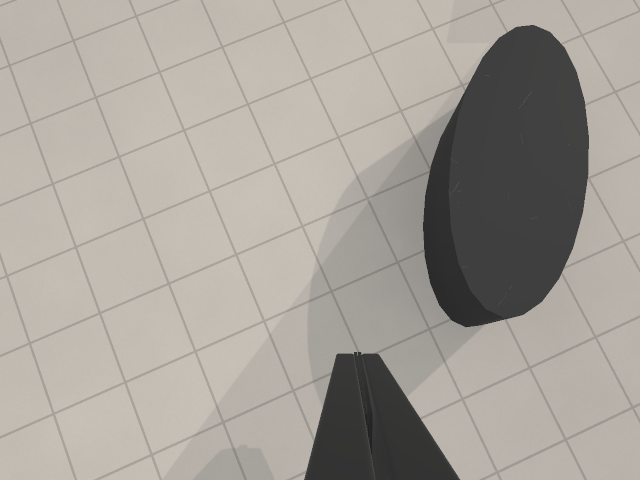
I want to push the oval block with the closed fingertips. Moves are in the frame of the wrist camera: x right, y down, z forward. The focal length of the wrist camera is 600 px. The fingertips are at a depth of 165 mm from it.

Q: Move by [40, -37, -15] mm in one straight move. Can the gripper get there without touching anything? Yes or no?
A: Yes

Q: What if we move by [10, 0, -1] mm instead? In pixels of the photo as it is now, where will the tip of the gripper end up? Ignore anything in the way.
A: [394, 380]

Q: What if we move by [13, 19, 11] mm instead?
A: [398, 436]
